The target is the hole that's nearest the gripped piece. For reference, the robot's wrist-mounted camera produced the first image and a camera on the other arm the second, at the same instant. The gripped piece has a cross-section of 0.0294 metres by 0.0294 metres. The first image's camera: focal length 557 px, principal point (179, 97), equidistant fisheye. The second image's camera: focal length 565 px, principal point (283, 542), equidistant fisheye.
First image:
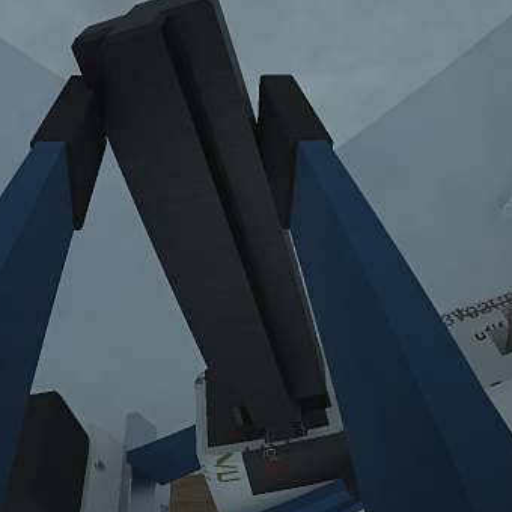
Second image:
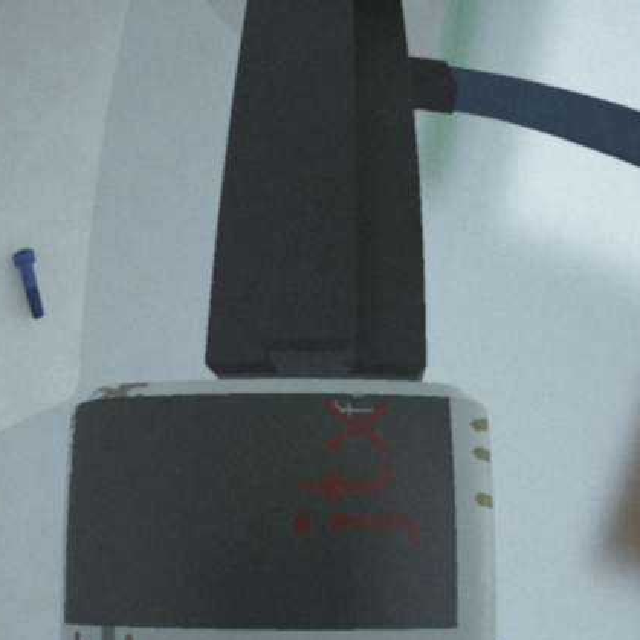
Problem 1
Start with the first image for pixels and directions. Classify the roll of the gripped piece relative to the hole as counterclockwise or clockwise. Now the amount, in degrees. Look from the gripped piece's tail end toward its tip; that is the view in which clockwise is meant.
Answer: clockwise, 7.6°
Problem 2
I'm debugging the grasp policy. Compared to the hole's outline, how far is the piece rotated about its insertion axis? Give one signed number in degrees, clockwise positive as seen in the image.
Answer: 7.6°
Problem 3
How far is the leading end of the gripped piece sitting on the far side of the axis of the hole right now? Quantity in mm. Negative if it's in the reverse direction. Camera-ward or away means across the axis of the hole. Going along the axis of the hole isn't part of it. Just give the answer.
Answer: -2.4
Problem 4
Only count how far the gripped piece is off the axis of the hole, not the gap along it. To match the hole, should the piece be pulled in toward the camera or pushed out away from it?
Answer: Pushed out
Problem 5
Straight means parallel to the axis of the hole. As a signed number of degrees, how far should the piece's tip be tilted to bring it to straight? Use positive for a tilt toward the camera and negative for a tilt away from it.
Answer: +2.4°
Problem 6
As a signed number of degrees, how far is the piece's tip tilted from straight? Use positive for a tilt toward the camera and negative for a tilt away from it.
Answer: -2.4°
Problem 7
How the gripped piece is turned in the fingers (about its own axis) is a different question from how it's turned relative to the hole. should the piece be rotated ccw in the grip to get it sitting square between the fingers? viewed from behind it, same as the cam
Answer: yes
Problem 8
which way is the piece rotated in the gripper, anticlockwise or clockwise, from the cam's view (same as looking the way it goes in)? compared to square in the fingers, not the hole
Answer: clockwise
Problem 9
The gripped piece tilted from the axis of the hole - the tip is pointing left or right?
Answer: right
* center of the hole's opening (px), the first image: (279, 402)
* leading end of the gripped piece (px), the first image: (277, 389)
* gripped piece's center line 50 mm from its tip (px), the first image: (232, 265)
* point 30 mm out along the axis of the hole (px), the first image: (266, 335)
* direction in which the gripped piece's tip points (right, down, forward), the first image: [0.32, 0.90, 0.32]
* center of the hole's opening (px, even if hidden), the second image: (300, 447)
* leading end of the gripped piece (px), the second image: (317, 383)
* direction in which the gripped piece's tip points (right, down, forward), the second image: [-0.04, 1.00, 0.00]
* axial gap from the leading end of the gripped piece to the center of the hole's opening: 9.3 mm
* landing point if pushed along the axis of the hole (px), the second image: (317, 447)
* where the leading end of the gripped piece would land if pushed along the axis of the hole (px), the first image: (280, 408)
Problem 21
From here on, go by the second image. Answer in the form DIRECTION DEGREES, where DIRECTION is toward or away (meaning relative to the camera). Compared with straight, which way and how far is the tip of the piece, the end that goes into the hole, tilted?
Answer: away 5.5
